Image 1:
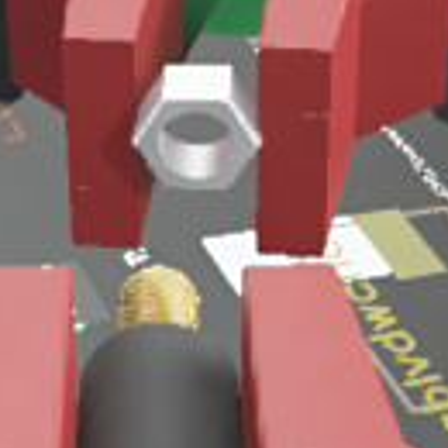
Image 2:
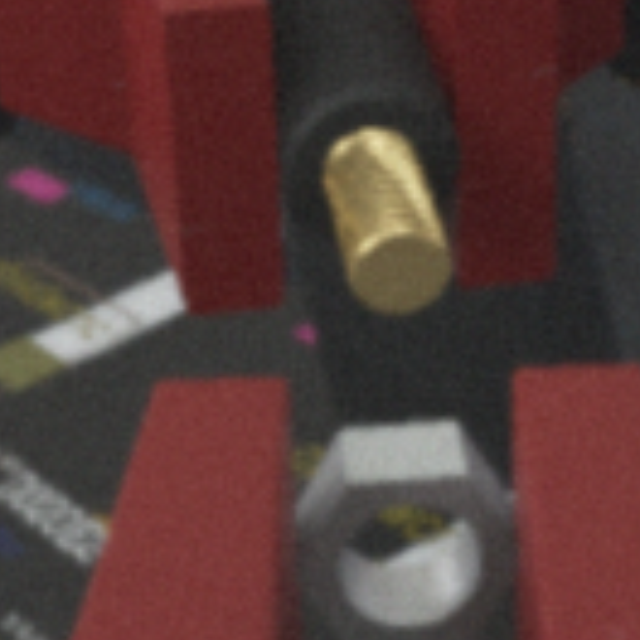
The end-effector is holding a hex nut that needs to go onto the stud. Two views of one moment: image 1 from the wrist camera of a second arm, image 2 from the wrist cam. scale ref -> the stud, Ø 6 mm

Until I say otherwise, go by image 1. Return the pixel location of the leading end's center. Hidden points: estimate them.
(196, 145)
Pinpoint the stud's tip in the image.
(158, 299)
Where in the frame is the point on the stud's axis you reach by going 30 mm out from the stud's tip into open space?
(155, 125)
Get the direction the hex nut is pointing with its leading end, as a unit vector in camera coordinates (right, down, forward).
[-0.03, 0.52, -0.85]
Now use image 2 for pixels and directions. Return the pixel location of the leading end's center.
(401, 508)
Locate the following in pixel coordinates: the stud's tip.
(401, 273)
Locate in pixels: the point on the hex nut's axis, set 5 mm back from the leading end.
(410, 565)
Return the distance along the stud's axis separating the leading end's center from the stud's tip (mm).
23
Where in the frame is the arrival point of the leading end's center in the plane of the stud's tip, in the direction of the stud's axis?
(339, 256)
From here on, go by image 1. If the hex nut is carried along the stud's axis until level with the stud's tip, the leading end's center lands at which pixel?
(204, 281)
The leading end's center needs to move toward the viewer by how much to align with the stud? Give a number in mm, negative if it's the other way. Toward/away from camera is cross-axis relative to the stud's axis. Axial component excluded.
-1
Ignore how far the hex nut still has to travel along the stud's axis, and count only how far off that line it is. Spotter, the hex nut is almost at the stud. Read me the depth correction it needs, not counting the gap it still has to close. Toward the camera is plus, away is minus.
-1 mm
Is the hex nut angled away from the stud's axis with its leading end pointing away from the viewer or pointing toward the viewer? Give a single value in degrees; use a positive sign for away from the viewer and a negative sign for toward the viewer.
6.1
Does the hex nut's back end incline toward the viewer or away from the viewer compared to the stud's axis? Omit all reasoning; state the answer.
Toward
